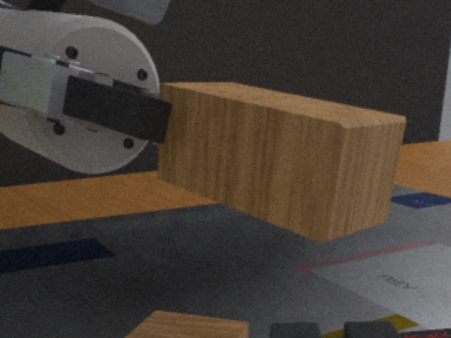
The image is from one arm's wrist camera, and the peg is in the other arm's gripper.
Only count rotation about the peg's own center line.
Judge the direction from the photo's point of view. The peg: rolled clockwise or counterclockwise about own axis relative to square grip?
counterclockwise
